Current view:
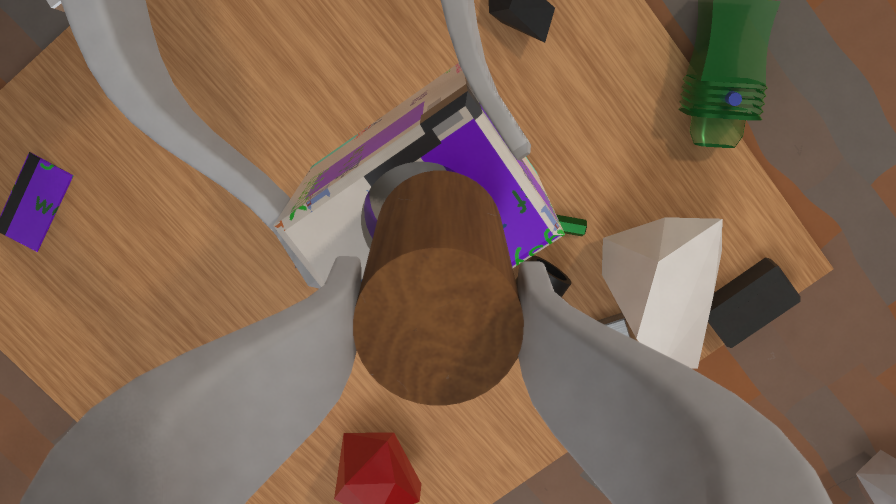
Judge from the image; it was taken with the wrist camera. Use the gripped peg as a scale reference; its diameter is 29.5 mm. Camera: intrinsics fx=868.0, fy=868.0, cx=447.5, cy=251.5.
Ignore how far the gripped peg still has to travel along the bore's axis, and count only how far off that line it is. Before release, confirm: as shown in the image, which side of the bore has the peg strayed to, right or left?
Right
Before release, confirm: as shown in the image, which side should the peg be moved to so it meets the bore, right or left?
Left
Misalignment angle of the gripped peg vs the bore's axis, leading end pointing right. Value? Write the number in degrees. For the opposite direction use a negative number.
0
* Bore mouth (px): (421, 221)
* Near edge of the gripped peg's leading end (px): (442, 170)
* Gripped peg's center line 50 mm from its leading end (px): (438, 312)
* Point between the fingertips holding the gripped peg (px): (439, 298)
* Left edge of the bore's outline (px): (361, 218)
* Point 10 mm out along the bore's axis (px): (420, 233)
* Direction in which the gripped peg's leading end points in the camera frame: [-0.01, -0.31, 0.95]
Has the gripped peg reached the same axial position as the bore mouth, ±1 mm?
No
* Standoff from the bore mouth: 8.9 mm
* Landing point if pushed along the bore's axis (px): (439, 221)
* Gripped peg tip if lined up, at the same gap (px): (420, 231)
